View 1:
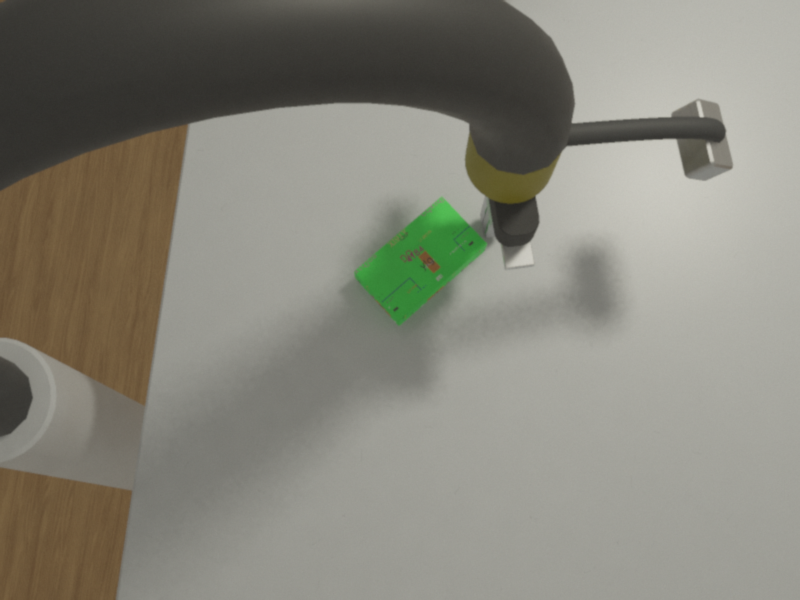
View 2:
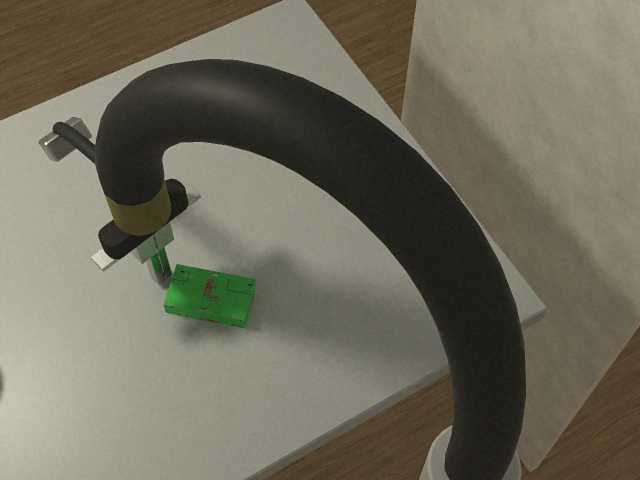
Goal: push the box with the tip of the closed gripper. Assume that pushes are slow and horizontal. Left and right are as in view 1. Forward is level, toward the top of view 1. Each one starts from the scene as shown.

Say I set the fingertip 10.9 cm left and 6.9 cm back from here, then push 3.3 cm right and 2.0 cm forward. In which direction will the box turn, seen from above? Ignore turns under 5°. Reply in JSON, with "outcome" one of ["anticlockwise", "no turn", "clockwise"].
{"outcome": "no turn"}

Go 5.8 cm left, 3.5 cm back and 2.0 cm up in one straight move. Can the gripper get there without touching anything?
No.

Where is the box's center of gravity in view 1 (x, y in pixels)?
[420, 261]

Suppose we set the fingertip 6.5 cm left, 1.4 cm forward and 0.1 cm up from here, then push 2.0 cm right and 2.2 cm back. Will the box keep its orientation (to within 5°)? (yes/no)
no

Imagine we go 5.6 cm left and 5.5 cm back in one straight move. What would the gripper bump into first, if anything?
The box

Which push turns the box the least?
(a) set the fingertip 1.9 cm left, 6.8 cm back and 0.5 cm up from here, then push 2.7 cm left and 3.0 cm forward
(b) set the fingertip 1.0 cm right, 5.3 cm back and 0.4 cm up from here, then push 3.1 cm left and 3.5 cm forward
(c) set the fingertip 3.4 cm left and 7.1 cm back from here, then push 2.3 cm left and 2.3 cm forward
(a)

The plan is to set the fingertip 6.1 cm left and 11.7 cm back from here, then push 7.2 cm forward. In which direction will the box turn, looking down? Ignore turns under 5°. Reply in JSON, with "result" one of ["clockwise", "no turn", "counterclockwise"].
{"result": "clockwise"}

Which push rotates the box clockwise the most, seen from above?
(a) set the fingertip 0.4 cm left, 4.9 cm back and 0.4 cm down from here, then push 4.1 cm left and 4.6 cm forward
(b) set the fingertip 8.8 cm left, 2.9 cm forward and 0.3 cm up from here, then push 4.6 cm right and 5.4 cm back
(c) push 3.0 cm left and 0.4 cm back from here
(b)

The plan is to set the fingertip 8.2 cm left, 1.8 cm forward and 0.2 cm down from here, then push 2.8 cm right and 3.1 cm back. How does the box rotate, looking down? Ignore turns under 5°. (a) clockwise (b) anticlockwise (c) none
a

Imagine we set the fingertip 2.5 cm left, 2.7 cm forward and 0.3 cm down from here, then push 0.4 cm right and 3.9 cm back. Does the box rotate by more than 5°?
Yes
